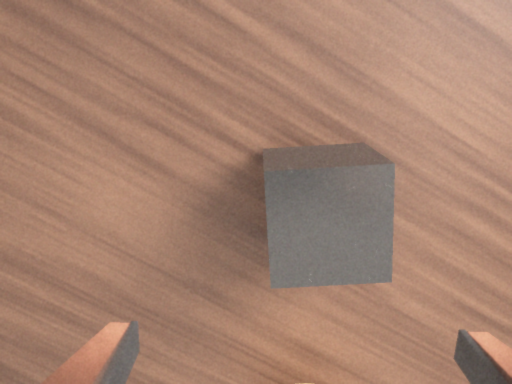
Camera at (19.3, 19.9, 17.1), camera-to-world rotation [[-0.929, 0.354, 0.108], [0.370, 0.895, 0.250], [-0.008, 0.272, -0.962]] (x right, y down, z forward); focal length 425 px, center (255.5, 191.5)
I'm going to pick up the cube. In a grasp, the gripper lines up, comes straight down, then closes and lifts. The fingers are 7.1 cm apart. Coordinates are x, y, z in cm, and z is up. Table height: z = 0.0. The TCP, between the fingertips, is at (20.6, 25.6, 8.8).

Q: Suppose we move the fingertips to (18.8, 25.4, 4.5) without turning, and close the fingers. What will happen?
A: The fingers miss it, and close on air.

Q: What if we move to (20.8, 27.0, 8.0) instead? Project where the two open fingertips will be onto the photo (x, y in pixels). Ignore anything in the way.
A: (165, 363) and (447, 371)

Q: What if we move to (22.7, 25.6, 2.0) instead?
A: (138, 246) and (323, 251)

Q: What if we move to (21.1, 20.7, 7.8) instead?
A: (31, 136) and (355, 144)
